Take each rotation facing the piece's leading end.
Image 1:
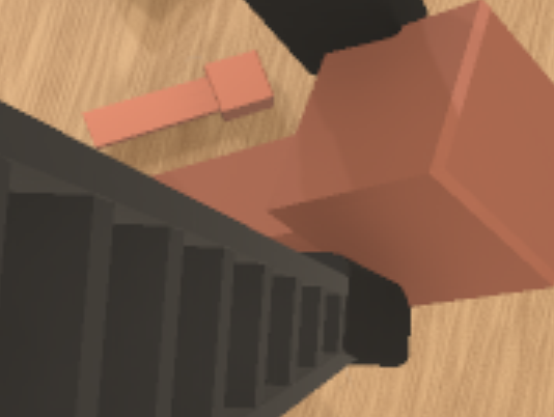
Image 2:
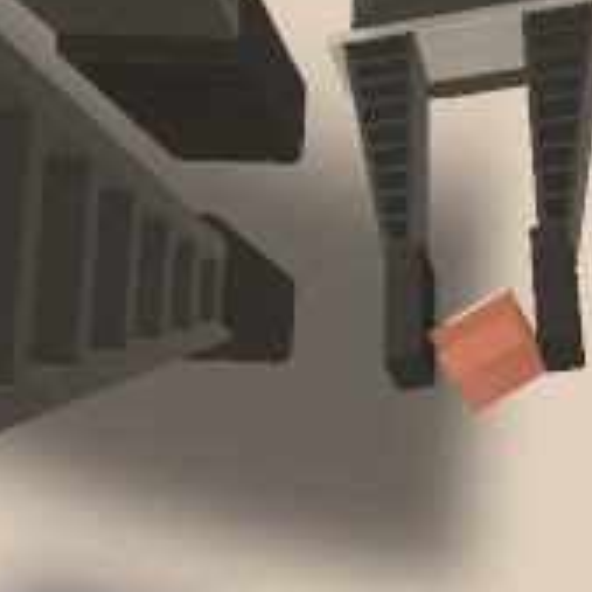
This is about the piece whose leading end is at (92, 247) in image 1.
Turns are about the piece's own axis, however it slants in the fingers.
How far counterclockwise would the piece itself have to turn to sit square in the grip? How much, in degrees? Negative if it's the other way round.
-23
